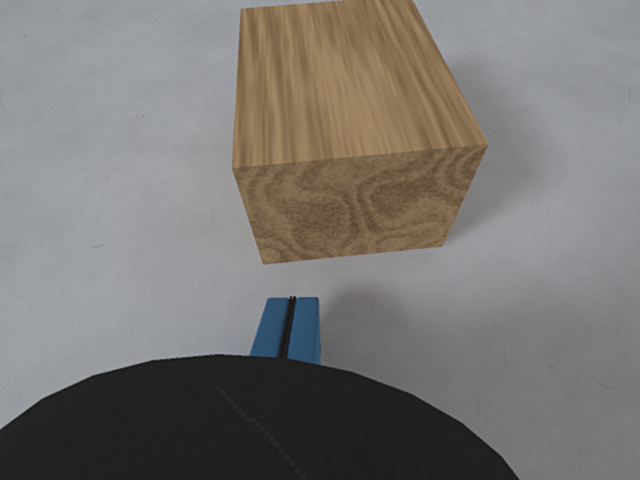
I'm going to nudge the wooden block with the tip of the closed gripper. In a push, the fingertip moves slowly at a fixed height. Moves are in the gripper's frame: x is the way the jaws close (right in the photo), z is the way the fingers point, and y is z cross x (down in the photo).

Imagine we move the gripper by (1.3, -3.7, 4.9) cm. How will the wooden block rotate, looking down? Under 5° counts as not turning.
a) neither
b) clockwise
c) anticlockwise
a

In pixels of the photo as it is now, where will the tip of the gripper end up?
(336, 163)

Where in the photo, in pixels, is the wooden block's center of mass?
(339, 124)
